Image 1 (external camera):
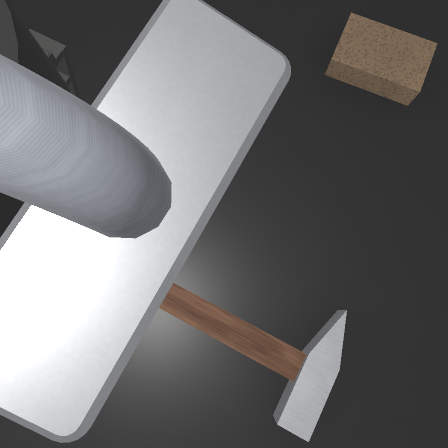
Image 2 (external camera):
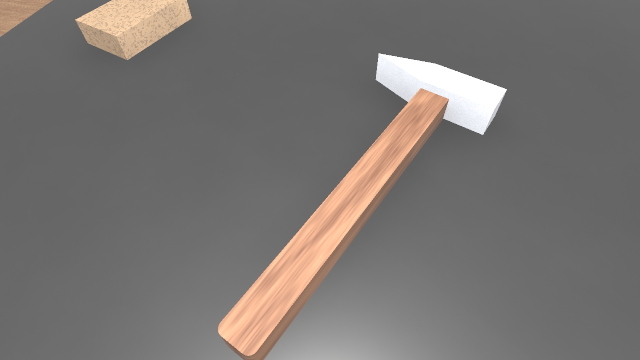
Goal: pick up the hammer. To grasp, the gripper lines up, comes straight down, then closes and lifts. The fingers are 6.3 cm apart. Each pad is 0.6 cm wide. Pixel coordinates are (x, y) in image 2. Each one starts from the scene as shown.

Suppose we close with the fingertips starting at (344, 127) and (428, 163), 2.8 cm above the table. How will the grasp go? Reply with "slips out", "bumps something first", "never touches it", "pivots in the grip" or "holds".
never touches it

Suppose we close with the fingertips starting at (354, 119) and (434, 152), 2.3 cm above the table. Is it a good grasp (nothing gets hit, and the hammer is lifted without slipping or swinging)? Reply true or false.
false
